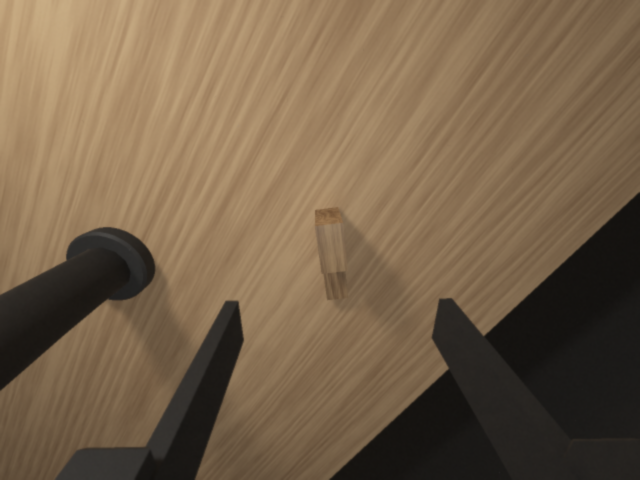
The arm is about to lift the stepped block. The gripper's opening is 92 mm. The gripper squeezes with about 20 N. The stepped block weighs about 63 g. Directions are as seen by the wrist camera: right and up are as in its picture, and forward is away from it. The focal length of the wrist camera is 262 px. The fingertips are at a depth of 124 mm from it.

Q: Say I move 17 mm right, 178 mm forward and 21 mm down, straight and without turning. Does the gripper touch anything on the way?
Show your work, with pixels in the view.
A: Path of the gripper's tip: [338, 320] to [342, 291]
Height above the table: 191 mm to 34 mm
Nothing is in the way.
Answer: No.
